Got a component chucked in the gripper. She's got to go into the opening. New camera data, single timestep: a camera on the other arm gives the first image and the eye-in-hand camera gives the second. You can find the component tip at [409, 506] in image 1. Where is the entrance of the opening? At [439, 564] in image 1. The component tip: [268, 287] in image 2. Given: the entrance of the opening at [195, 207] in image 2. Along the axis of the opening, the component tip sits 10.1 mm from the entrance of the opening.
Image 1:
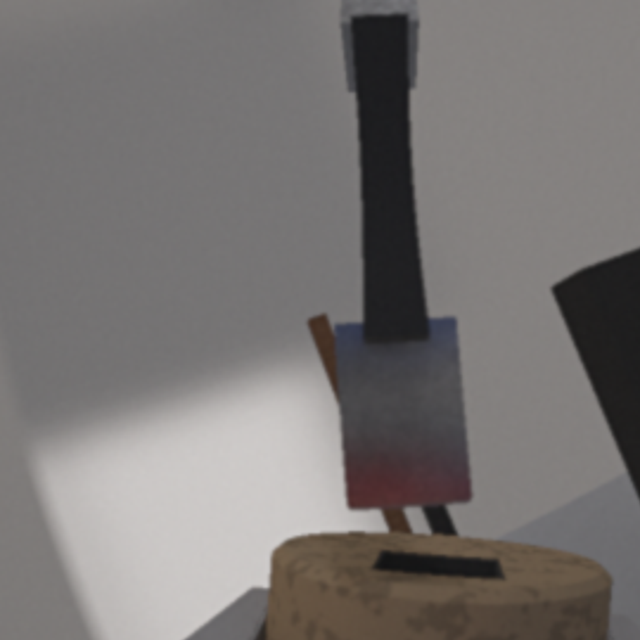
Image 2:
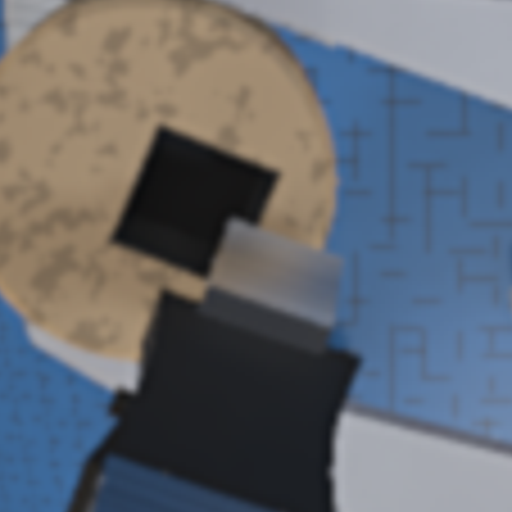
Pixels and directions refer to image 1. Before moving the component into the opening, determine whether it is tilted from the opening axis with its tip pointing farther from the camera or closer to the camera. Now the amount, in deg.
closer, 5°

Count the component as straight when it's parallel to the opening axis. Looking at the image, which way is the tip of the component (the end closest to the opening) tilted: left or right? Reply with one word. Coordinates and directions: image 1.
right

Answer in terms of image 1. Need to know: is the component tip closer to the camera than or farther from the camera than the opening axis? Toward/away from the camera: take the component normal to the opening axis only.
closer

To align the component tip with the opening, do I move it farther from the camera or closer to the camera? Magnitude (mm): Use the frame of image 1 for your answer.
farther, 13 mm
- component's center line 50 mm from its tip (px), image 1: [385, 161]
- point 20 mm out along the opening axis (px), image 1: [448, 435]
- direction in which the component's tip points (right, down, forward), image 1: [0.09, 0.94, -0.34]
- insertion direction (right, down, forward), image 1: [-0.07, 0.96, -0.27]
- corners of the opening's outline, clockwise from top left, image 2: [159, 126], [278, 173], [229, 287], [112, 240]
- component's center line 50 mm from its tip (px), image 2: [222, 458]
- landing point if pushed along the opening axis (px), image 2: [266, 268]
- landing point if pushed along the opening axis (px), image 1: [404, 577]
